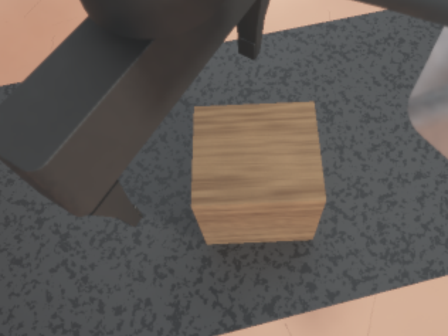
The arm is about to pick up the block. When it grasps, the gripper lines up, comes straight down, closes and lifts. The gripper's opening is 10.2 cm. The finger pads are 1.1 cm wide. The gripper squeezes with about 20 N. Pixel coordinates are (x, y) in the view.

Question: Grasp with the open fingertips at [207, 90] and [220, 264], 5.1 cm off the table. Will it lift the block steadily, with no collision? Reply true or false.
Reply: true
